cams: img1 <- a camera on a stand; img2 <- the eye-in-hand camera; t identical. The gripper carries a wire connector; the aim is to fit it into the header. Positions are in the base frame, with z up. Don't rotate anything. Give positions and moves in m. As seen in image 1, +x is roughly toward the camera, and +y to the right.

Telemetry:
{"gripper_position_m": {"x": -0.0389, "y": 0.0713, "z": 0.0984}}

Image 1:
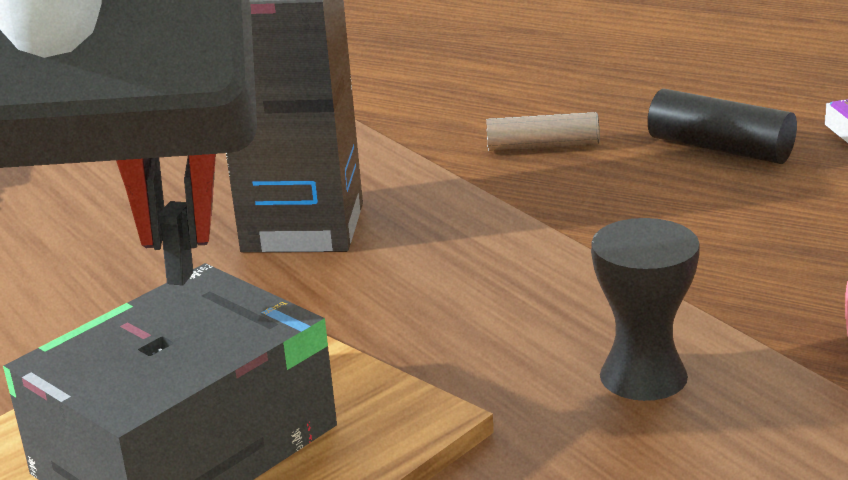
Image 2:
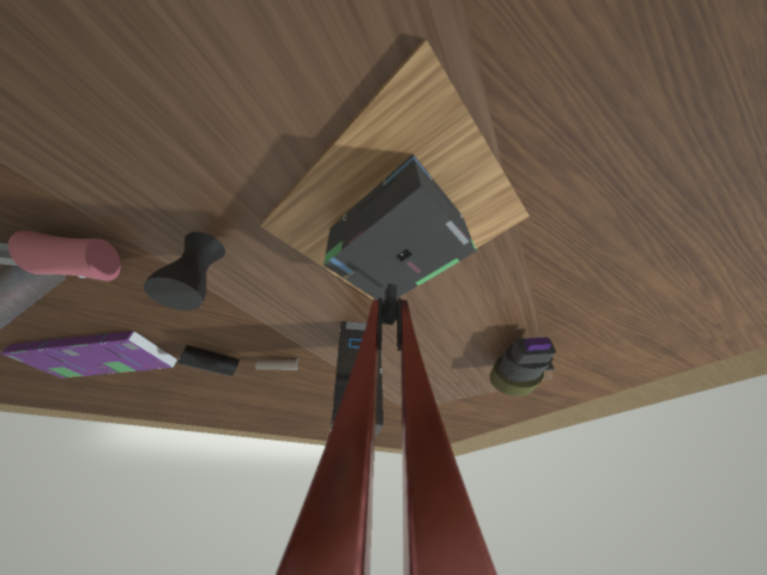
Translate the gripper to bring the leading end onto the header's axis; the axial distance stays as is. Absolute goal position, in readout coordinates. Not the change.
{"x": -0.0284, "y": 0.0641, "z": 0.0984}
